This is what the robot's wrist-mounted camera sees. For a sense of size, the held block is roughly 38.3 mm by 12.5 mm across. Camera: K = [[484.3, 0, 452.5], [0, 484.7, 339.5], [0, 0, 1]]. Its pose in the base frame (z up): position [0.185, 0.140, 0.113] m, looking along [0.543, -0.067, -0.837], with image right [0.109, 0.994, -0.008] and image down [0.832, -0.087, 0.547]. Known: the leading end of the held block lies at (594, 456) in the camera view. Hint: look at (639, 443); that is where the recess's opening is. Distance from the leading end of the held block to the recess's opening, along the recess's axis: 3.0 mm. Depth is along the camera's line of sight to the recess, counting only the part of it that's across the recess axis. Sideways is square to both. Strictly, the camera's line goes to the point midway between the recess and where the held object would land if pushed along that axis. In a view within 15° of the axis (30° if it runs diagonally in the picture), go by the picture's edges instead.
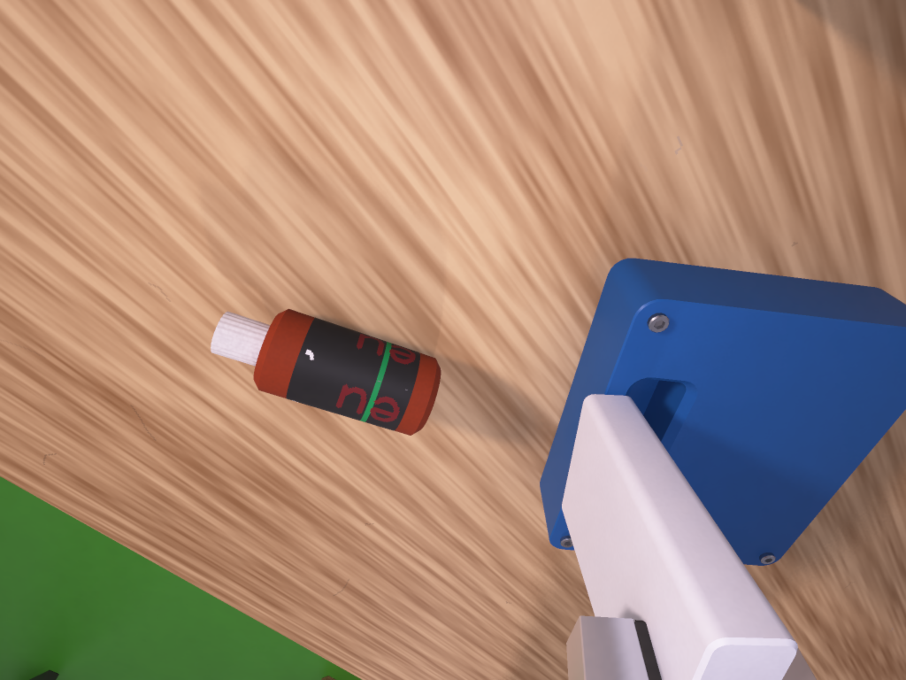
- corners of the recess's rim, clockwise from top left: (638, 382), (693, 388), (639, 494), (593, 490)
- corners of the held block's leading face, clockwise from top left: (586, 394), (631, 396), (602, 510), (562, 509)
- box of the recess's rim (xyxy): [593, 382, 693, 494]
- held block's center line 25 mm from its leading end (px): (627, 529)
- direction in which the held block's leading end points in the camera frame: [-0.02, -0.42, 0.91]
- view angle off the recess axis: 48.5 deg
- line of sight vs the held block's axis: 41.3 deg
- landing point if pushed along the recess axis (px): (592, 447)

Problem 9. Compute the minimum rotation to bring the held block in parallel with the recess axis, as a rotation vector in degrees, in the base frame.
[3, 8, 0]

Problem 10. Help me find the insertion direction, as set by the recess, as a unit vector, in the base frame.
[0.00, 0.00, -1.00]

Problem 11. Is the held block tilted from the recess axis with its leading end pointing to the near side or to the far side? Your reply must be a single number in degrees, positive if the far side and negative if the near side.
7.2

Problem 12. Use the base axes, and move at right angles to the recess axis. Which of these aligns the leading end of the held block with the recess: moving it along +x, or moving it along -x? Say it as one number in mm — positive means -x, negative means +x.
0.4

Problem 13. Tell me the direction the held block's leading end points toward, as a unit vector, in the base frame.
[0.15, -0.04, -0.99]

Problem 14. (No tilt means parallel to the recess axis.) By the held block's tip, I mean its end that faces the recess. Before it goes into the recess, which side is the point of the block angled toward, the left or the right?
It's angled toward the left.

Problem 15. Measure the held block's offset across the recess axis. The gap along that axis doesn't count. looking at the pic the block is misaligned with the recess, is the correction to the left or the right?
to the right

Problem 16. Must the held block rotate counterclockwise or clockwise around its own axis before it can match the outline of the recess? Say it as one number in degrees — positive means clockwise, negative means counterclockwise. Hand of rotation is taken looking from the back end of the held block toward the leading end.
3.1
